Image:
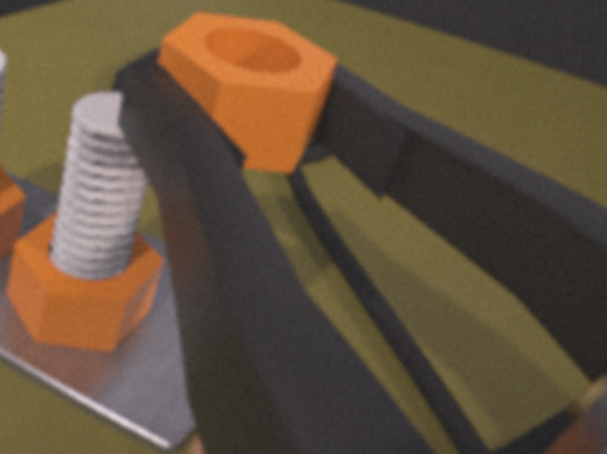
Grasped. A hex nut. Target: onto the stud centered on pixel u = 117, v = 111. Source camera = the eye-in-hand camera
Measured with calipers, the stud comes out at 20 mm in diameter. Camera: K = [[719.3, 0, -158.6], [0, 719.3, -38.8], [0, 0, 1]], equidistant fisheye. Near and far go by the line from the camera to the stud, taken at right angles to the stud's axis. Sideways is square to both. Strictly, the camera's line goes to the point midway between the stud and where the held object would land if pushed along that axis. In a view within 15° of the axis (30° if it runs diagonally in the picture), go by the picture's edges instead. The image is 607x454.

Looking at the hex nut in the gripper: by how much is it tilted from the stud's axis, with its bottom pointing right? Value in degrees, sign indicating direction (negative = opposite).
-2
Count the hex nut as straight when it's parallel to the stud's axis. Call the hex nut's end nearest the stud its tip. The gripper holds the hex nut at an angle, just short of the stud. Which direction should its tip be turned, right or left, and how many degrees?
Right, 2 degrees
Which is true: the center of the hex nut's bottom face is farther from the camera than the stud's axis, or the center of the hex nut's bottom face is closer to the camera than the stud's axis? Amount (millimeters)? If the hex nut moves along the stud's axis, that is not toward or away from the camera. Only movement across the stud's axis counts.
5.4 mm closer
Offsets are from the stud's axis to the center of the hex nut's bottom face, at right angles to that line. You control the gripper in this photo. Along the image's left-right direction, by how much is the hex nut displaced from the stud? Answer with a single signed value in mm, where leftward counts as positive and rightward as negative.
-25.1 mm
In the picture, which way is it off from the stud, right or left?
right
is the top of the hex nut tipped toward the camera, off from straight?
yes
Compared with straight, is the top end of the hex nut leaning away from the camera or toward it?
Toward
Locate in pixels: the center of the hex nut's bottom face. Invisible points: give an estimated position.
(233, 125)
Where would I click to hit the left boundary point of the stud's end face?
(77, 103)
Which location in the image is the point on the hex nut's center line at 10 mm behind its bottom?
(244, 81)
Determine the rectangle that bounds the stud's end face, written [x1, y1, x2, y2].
[77, 92, 157, 131]
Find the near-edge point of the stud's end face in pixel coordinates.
(110, 129)
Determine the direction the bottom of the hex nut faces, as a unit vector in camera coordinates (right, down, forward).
[-0.01, 0.95, 0.33]
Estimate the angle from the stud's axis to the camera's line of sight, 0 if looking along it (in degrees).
64
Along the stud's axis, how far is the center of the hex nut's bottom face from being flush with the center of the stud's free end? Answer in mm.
4.1 mm
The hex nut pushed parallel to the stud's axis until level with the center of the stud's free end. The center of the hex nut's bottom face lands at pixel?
(228, 143)
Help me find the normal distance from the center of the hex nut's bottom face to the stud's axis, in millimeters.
25.7
